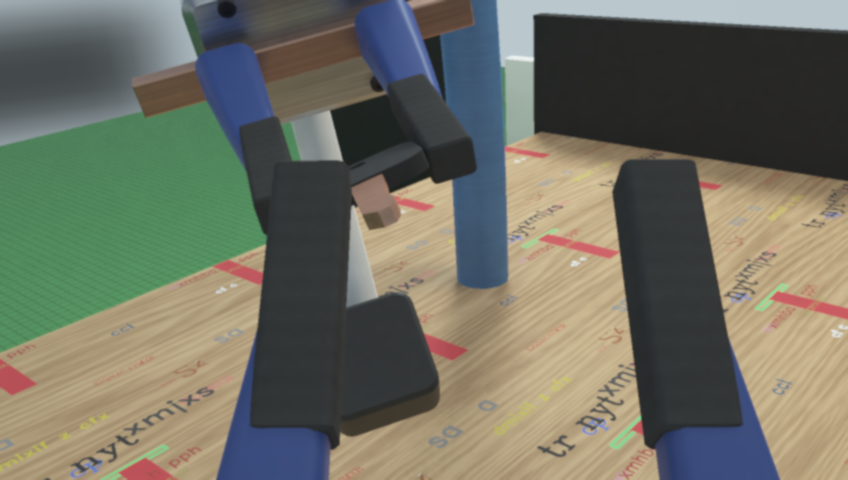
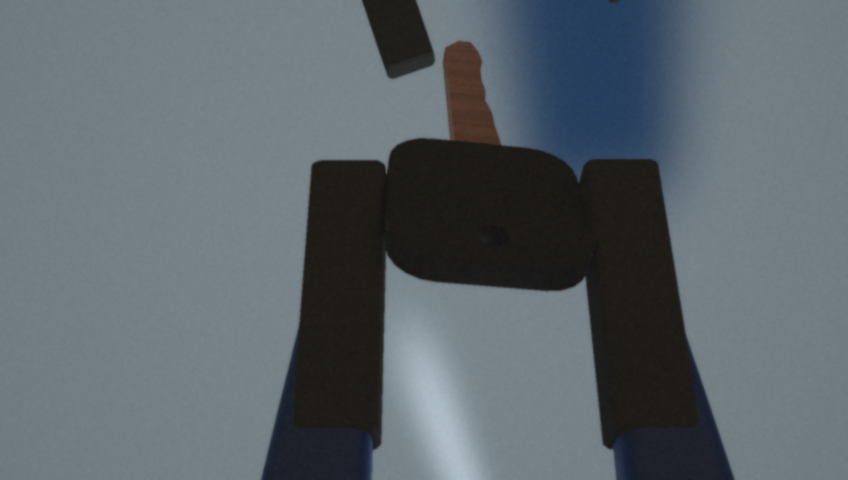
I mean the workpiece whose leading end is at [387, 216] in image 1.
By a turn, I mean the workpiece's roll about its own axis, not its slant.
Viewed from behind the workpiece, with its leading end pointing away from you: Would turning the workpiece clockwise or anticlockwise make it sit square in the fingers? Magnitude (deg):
8° anticlockwise
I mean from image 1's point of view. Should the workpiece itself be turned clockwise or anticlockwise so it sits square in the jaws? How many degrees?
8° clockwise
